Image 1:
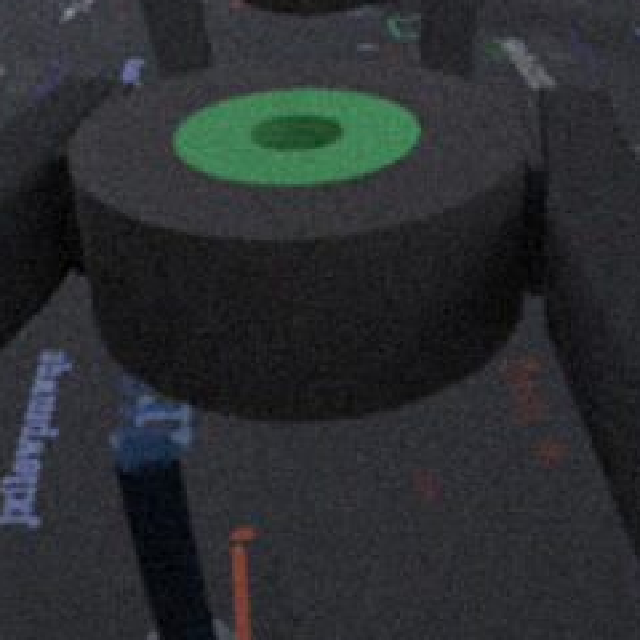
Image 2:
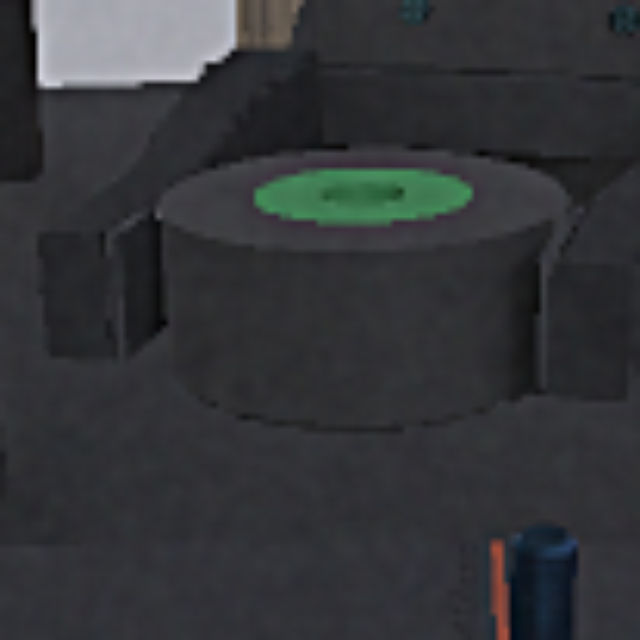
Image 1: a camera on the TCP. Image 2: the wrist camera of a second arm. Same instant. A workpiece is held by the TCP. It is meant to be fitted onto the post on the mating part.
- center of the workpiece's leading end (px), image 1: [309, 298]
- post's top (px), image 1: [143, 446]
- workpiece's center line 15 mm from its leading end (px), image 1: [298, 167]
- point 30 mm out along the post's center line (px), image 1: [102, 216]
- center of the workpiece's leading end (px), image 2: [365, 356]
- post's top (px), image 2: [544, 535]
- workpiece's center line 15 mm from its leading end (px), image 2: [363, 227]
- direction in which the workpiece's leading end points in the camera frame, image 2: [-0.02, 0.89, 0.45]
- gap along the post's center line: 20.8 mm
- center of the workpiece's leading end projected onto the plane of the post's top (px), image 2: [369, 524]
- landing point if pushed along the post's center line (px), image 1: [324, 452]
